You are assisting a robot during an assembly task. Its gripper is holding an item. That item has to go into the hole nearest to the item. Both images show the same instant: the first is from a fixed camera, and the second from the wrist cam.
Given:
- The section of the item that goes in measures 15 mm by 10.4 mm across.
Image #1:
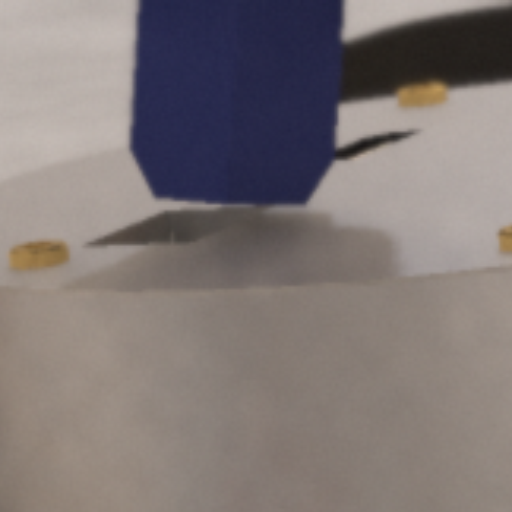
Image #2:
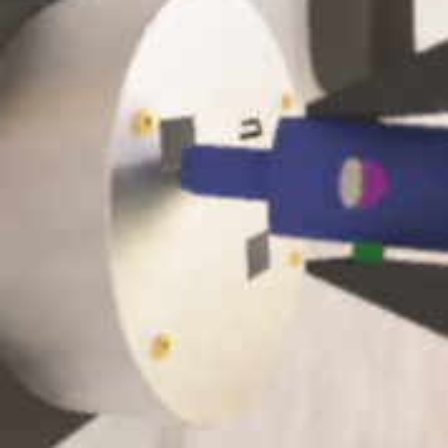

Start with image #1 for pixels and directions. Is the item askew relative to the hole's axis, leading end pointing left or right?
left
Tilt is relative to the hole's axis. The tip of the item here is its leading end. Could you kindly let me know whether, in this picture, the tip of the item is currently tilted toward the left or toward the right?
The tip is tilted toward the left.
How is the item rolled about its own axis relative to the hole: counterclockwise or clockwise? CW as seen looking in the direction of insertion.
clockwise
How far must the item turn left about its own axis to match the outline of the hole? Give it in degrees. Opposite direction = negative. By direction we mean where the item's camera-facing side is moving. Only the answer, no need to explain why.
-9
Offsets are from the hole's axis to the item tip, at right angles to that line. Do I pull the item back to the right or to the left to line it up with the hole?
left
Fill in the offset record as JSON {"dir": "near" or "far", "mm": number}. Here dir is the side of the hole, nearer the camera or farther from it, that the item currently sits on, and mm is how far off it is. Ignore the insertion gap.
{"dir": "near", "mm": 3}
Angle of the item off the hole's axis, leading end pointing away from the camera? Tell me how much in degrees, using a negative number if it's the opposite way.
-7
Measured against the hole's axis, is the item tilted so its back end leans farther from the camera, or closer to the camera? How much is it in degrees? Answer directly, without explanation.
7° farther
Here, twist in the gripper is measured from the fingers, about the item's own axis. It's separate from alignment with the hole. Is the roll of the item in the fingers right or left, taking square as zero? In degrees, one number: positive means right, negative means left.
1
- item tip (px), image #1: [230, 202]
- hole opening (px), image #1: [178, 225]
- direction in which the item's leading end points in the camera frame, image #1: [-0.07, 0.98, 0.17]
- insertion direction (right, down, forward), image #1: [0.12, 0.95, 0.29]
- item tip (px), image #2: [188, 168]
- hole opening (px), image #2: [179, 143]
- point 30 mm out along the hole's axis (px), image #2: [317, 139]
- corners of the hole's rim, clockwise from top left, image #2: [158, 119], [194, 114], [198, 164], [162, 173]
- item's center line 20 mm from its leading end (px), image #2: [284, 176]
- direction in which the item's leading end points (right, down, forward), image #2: [-0.98, -0.08, 0.19]
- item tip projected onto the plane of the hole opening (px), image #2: [180, 168]
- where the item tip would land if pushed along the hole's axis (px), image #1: [233, 224]
